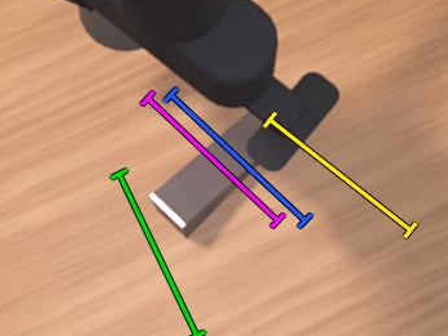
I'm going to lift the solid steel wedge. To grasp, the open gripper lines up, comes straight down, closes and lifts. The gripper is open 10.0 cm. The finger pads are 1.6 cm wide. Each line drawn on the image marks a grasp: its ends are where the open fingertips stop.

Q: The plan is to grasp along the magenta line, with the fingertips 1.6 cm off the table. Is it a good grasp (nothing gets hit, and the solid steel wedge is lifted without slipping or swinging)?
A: Yes
